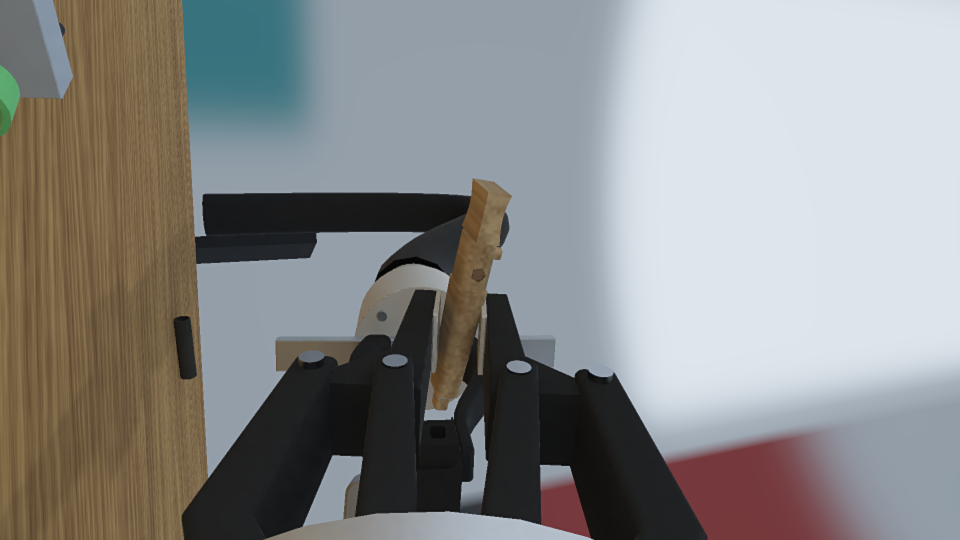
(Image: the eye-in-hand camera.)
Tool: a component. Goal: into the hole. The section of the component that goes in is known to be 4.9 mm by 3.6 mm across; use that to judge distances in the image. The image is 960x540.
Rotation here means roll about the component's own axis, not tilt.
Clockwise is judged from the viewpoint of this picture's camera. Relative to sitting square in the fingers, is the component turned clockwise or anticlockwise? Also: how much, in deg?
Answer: 17° anticlockwise
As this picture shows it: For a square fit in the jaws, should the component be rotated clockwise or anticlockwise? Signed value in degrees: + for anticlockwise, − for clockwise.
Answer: -17
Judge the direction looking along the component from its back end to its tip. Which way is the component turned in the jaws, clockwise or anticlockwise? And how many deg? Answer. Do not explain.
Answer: 17° anticlockwise
